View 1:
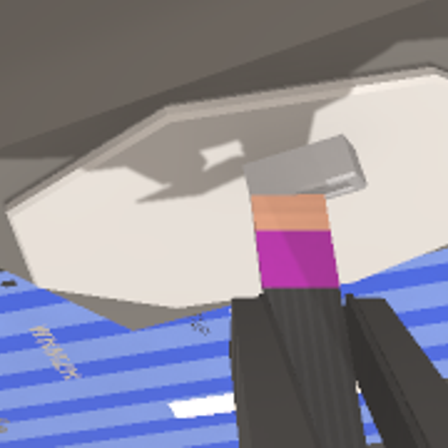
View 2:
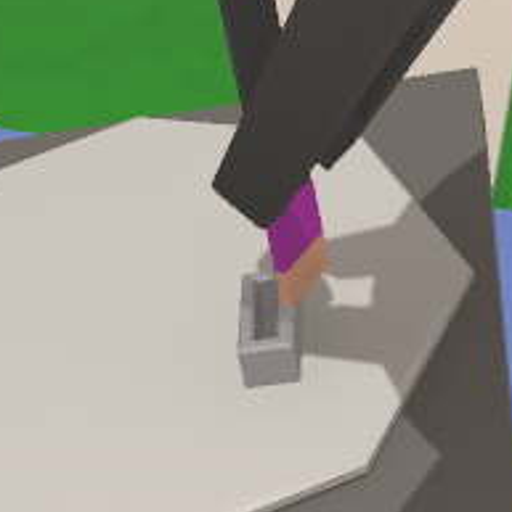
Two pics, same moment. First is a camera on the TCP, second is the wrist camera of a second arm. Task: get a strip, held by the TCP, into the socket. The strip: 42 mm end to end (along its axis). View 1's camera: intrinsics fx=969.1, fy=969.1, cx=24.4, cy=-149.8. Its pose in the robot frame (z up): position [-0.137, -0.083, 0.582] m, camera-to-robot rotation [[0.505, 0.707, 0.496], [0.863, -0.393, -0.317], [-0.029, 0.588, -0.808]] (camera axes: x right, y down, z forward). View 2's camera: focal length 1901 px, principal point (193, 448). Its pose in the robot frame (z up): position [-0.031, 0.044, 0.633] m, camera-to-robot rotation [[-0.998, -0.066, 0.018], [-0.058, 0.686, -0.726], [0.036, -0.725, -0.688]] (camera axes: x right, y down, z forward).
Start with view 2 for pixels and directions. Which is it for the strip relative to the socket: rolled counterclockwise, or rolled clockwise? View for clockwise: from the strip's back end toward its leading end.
Clockwise

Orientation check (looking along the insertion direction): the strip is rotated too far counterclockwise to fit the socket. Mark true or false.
False

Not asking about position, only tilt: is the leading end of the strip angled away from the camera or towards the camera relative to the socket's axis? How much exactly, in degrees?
Towards, 8 degrees

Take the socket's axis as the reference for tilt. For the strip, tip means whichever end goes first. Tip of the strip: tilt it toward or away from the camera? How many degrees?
Away, 8°

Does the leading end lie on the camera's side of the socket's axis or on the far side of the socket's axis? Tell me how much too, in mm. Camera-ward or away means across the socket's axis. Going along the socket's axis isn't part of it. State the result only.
Far side, 1.0 mm

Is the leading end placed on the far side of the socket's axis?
Yes

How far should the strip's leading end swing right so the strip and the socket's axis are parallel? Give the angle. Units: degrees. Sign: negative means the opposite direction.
1

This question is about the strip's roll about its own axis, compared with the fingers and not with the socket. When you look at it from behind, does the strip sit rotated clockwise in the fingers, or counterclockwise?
counterclockwise

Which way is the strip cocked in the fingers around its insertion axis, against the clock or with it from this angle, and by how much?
Against the clock, 5°
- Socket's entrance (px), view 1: (310, 197)
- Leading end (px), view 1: (287, 196)
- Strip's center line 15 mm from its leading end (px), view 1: (308, 338)
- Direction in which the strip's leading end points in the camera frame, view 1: [0.02, -0.79, 0.61]
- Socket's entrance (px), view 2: (266, 306)
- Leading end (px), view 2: (306, 285)
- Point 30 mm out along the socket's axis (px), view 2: (203, 54)
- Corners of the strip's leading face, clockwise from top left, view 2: (319, 263), (329, 264), (292, 307), (282, 306)
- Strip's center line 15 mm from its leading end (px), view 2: (279, 154)
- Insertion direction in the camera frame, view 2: [0.22, 0.72, 0.66]
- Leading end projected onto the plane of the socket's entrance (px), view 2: (307, 290)
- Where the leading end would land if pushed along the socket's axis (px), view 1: (285, 190)
